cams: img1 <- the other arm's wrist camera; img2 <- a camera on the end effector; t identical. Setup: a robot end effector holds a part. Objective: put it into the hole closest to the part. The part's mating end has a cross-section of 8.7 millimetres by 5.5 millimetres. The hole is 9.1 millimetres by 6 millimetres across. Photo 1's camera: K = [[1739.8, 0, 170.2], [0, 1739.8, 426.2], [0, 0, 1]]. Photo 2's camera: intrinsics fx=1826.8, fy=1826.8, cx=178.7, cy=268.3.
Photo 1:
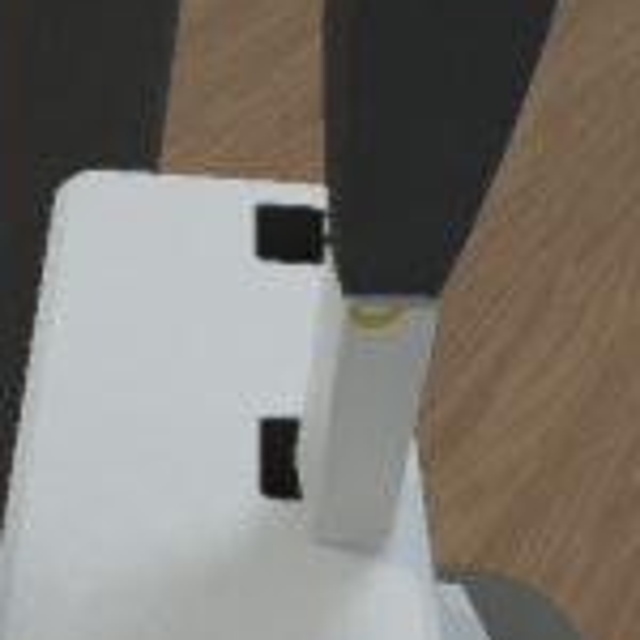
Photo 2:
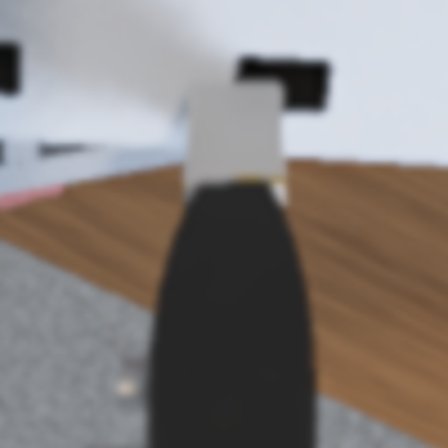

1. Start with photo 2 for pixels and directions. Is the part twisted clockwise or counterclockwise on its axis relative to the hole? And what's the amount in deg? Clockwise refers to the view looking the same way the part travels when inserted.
Counterclockwise, 5 deg
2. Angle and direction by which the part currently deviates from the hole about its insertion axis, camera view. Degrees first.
5° counterclockwise
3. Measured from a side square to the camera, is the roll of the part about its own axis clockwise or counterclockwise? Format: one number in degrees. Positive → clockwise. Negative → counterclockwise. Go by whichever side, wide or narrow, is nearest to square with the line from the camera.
-2
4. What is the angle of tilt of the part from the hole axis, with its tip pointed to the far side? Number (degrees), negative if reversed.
-1
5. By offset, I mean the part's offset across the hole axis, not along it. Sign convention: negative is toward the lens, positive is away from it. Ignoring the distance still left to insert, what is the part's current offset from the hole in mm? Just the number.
2
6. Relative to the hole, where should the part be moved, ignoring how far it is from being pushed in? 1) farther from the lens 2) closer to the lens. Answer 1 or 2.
2
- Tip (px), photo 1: (342, 498)
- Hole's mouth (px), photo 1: (301, 458)
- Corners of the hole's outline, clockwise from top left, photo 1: (257, 414), (342, 419), (348, 504), (258, 498)
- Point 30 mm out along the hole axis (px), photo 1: (357, 52)
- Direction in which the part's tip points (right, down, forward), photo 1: [-0.07, 0.78, 0.62]
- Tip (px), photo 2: (235, 107)
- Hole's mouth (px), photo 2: (282, 85)
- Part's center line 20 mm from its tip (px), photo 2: (234, 222)
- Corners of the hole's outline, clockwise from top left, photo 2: (235, 53), (334, 59), (328, 116), (231, 110)
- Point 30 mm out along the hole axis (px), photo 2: (289, 261)
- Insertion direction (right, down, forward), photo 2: [0.03, -0.55, 0.83]
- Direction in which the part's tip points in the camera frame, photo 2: [0.03, -0.56, 0.83]
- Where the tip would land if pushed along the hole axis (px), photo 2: (235, 106)
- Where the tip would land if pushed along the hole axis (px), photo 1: (342, 500)
